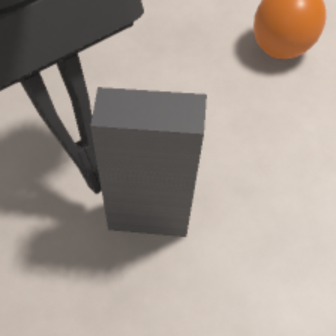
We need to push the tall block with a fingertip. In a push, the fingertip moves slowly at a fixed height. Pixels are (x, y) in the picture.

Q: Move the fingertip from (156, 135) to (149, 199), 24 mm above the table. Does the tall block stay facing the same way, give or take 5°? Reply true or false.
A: true
